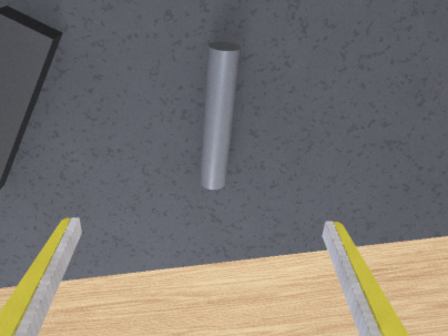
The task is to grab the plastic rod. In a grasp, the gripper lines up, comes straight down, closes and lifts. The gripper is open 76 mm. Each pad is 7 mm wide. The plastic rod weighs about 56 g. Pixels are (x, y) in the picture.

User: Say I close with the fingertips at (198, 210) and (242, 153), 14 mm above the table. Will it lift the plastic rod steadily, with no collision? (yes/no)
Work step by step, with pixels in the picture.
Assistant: Way in: clear.
The fingers overlap it by 10 mm from their tips.
They only catch its edge, so the first finger pushes it aside.
Answer: no
